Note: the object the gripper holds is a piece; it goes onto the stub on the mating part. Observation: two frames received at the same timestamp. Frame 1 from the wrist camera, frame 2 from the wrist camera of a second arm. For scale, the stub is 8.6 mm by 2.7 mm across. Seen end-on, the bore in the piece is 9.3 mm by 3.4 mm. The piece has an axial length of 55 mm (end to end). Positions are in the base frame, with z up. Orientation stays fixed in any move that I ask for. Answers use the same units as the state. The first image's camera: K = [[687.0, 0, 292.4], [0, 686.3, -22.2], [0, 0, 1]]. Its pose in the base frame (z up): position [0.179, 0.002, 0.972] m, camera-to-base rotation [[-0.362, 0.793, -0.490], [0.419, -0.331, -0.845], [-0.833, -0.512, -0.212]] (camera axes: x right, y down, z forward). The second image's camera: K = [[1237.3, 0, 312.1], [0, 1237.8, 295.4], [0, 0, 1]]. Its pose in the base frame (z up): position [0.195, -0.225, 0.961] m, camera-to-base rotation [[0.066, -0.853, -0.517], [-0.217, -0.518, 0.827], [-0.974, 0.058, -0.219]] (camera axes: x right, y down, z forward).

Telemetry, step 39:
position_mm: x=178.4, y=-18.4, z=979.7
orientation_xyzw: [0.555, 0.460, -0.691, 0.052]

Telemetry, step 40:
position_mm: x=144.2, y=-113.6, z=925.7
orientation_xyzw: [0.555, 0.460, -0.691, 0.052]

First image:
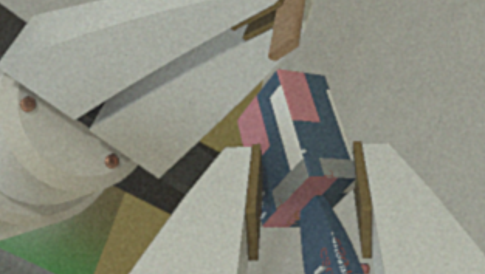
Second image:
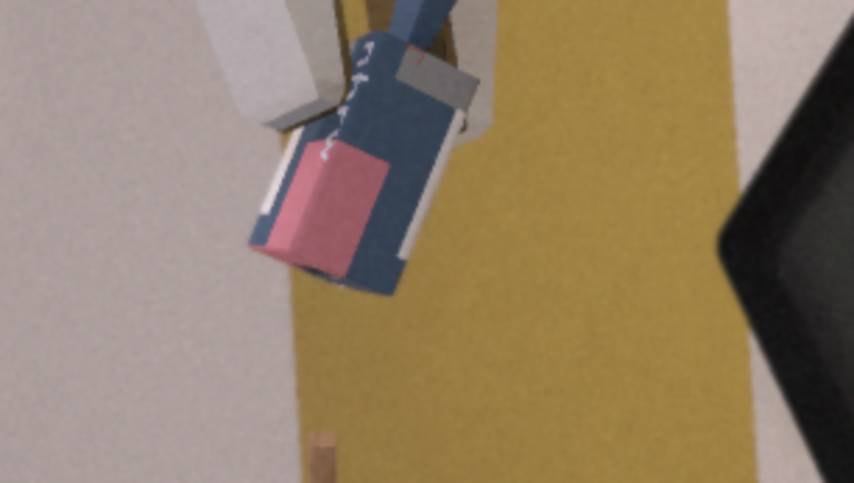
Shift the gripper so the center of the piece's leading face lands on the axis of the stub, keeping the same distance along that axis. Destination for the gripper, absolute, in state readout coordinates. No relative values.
x=145.3, y=-115.8, z=925.7

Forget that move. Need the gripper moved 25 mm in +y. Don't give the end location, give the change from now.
x=0.0, y=25.0, z=0.0

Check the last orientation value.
[0.555, 0.460, -0.691, 0.052]
